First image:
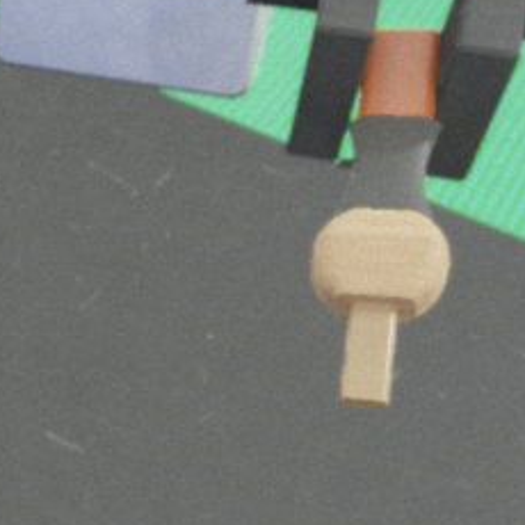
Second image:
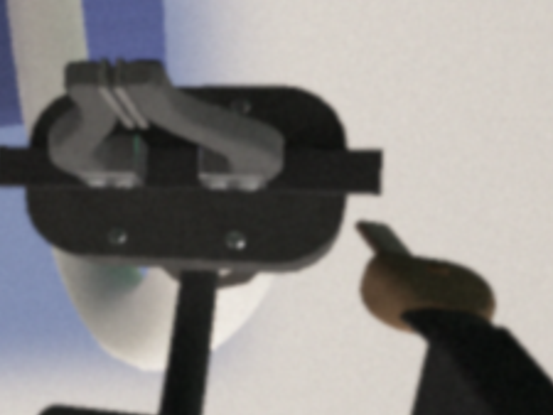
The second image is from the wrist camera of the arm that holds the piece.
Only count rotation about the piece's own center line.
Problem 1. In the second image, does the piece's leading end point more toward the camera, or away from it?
away

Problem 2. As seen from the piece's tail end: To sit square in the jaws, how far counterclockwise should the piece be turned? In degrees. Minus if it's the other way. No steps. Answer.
+8
